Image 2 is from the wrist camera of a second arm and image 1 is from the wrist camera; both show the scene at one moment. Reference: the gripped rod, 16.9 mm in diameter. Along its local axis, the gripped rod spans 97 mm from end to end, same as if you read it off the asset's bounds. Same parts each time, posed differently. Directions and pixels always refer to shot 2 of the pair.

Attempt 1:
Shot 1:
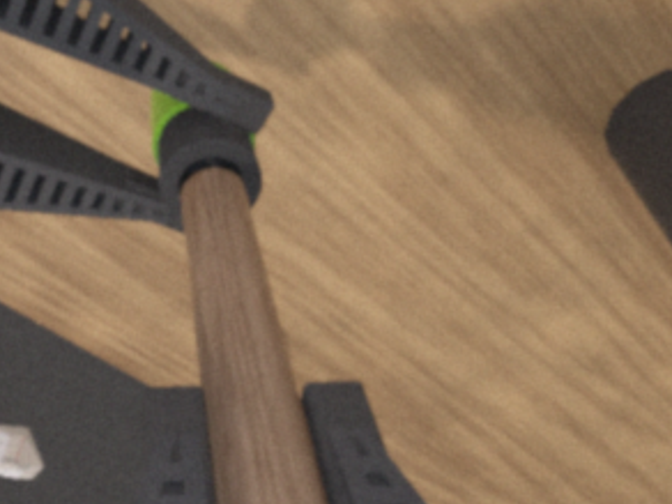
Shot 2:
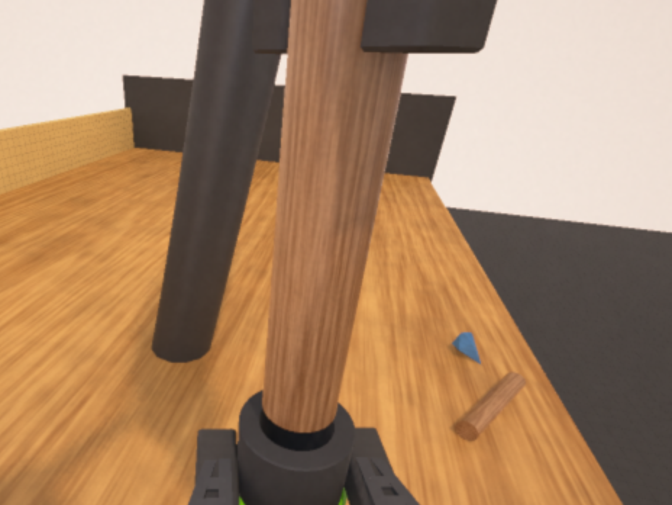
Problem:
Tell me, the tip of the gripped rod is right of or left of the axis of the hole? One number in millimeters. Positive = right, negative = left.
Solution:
0.0

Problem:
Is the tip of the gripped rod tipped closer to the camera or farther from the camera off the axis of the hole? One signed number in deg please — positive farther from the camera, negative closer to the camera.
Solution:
0

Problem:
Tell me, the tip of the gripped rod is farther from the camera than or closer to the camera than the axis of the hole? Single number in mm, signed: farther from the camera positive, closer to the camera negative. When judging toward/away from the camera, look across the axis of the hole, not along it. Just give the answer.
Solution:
0.0

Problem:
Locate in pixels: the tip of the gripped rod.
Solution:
(298, 404)

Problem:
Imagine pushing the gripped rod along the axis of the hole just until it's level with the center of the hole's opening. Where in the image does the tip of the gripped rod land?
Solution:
(296, 421)

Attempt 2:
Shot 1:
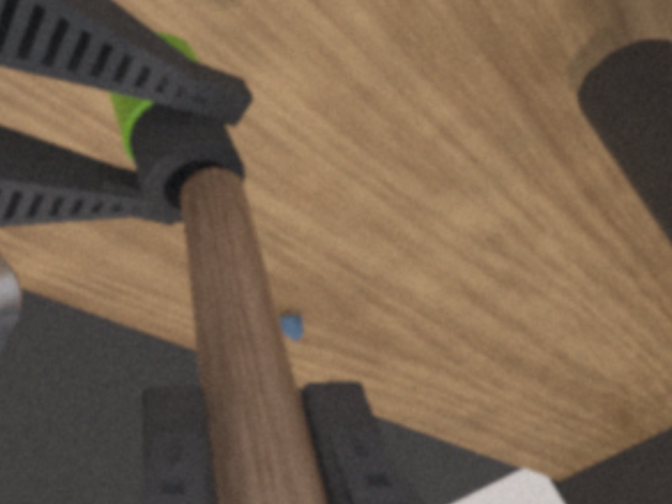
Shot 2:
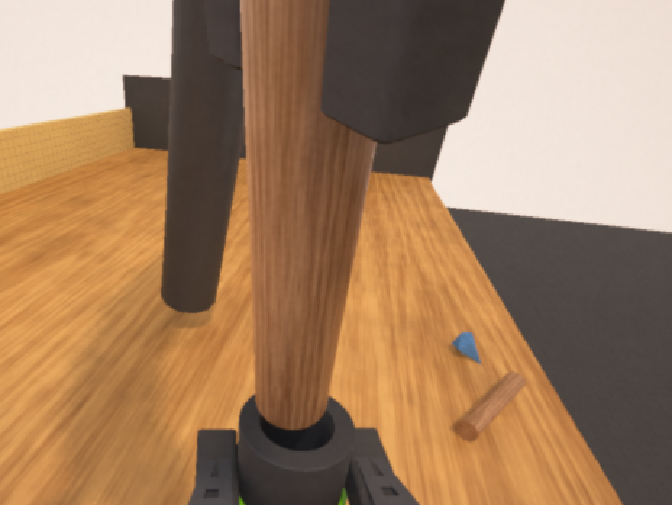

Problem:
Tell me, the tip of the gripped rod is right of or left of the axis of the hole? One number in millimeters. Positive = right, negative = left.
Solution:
-2.0

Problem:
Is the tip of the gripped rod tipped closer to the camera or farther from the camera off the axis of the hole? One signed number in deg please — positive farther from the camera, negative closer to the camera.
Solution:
15

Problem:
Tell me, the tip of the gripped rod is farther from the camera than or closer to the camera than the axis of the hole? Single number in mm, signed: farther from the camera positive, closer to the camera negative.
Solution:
2.8

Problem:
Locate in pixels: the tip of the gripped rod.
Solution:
(290, 397)

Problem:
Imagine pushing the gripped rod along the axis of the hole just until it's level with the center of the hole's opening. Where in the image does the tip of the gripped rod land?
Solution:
(289, 411)

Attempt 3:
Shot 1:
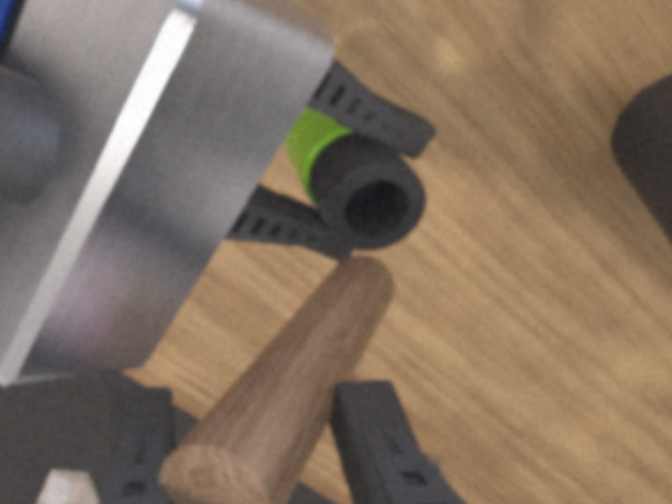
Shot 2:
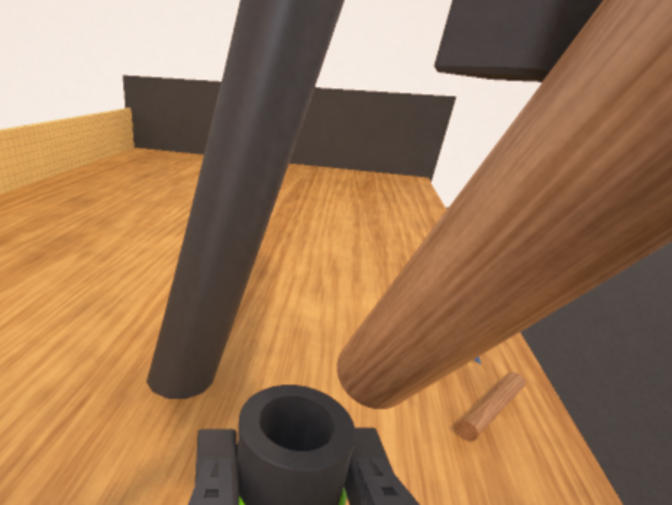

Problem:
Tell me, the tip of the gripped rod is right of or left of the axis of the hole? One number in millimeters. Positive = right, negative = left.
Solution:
14.8

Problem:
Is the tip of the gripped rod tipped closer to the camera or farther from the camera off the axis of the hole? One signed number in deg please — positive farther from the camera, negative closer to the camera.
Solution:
32

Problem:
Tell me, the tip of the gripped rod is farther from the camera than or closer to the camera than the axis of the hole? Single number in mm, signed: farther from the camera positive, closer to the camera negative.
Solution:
6.2

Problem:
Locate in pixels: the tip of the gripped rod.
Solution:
(374, 371)

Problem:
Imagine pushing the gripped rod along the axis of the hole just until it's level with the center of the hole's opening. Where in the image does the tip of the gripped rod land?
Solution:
(362, 419)

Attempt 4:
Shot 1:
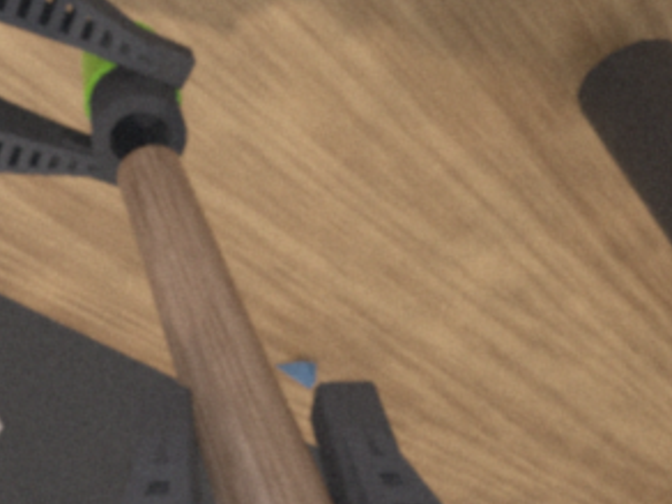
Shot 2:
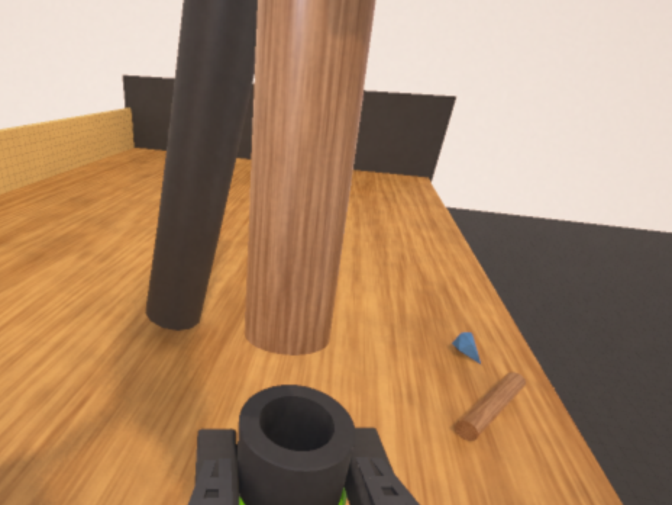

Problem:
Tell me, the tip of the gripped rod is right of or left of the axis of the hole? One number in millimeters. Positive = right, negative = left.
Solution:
-4.3

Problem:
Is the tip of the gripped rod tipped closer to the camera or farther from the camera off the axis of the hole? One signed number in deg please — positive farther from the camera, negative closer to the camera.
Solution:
-8

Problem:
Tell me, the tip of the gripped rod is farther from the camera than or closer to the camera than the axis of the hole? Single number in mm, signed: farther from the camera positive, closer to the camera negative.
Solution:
-3.3

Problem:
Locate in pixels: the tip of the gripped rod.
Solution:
(286, 334)

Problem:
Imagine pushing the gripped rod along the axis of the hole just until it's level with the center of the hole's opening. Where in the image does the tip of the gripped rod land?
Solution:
(276, 428)

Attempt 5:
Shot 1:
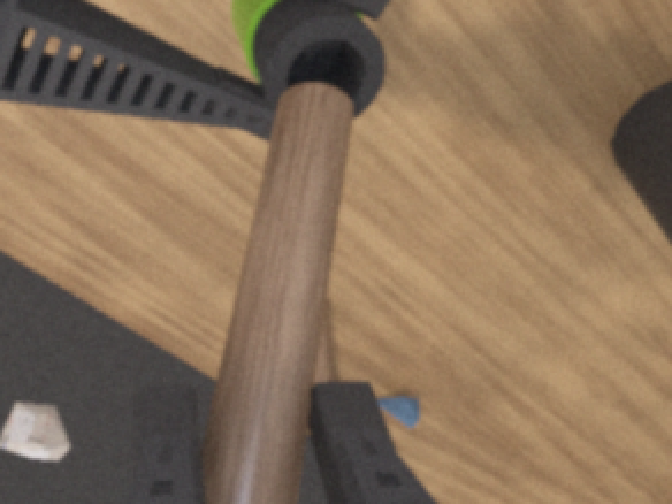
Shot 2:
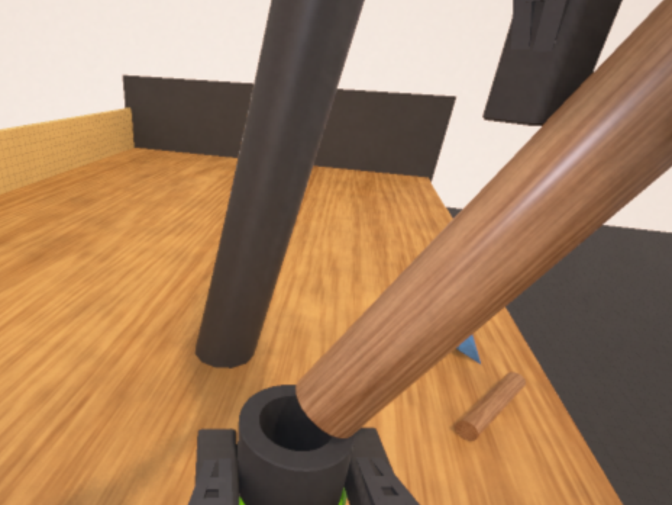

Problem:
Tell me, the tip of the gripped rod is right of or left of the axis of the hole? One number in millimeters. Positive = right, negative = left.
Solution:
6.1

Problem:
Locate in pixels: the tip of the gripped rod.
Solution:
(325, 406)

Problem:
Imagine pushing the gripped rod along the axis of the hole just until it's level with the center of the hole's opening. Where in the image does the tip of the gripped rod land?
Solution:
(322, 422)

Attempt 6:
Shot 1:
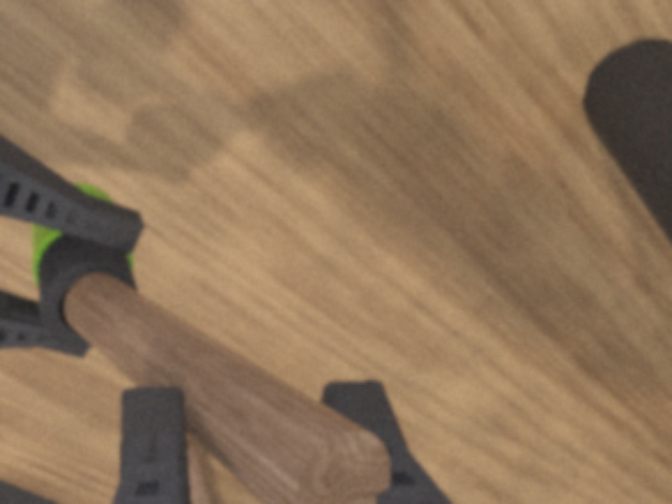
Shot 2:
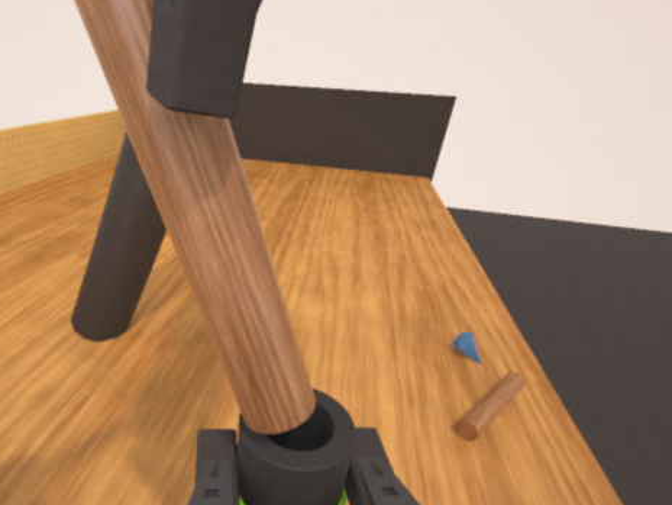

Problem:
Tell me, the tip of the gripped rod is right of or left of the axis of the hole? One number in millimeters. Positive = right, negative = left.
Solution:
-4.3

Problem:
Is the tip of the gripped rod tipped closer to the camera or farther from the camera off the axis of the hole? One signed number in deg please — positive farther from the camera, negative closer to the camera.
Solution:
-4

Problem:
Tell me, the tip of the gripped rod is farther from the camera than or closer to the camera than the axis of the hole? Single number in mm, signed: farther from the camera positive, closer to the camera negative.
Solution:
-2.2

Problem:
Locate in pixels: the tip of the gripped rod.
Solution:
(279, 407)

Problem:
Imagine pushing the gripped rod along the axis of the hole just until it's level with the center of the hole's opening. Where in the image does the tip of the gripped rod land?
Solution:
(277, 425)
